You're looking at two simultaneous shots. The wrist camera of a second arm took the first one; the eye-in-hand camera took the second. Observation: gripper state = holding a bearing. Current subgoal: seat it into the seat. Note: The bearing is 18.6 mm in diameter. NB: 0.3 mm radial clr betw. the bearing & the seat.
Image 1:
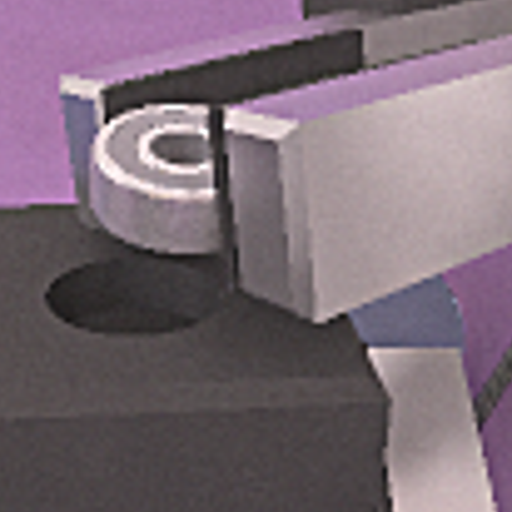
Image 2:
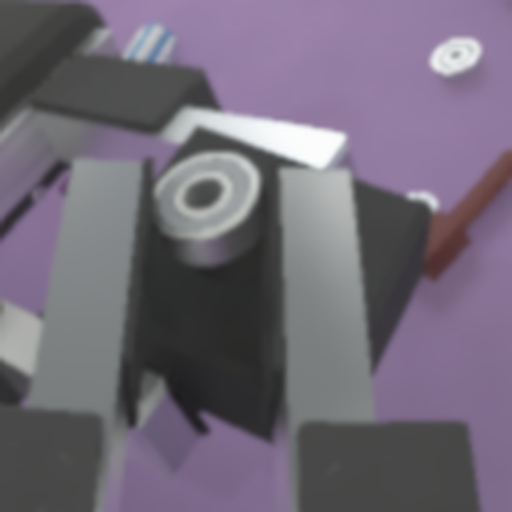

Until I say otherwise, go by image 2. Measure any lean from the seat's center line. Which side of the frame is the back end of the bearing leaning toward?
Left

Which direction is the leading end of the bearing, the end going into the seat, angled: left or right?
right

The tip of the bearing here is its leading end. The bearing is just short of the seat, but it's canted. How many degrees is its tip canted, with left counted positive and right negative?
-11°

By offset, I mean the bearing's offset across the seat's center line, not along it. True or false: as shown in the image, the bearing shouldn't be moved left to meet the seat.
True

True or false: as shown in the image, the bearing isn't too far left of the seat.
False

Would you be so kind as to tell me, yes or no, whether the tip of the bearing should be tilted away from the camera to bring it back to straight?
Yes

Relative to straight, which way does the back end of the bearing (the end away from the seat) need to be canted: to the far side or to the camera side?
Camera side

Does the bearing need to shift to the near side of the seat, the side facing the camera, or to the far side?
far
